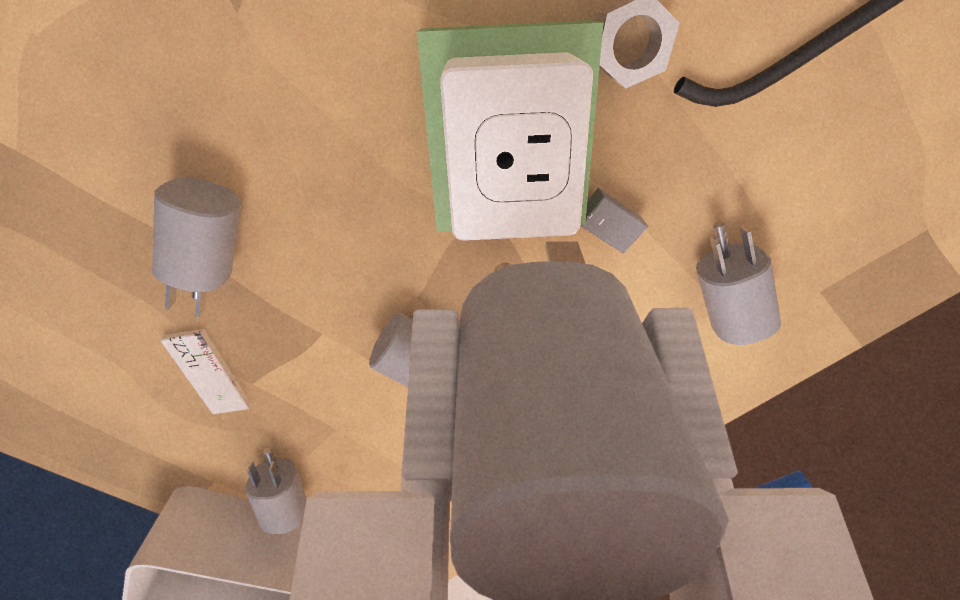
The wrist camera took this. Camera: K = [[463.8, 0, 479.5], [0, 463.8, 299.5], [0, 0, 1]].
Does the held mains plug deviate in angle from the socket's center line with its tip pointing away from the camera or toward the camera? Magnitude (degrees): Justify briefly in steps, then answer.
Tip at (533, 270)
50 mm back along its center line: (574, 496)
If it were straight, that would be at (582, 482)
The difference has a component of 13.1 px away from the camera
At about 5.08 px/mm, that's 13.1 / 5.08 = 2.6 mm
Its back end leans asin(2.6 / 50) = 3° that way, so its tip points toward the camera
Answer: toward, 3°
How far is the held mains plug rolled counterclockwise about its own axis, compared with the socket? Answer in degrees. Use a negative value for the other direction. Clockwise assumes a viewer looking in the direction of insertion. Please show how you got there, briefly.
Across its tip, its midline runs from (493, 270) to (572, 270)
Matched to the socket, that would run from (493, 272) to (572, 269)
So it's rolled about 2° clockwise
Answer: -2
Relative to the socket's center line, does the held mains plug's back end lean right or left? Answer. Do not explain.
left
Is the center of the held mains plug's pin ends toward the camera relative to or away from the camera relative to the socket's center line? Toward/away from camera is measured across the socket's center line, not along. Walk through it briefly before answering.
Tip at (533, 270), socket at (523, 159)
Gap along the axis ≈ 68.3 mm
Pushed straight in, it lands at (509, 167)
Its miss has a component of 3.7 px away from the camera
Scale that way ≈ 2.99 px/mm
Offset = 3.7 / 2.99 = 1.2 mm
Answer: away
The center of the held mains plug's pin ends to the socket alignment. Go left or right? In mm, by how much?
right, 4.9 mm
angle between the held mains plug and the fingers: 23°
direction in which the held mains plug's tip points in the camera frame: [-0.01, -0.60, 0.80]
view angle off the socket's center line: 18°
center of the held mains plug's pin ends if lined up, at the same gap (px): (555, 259)
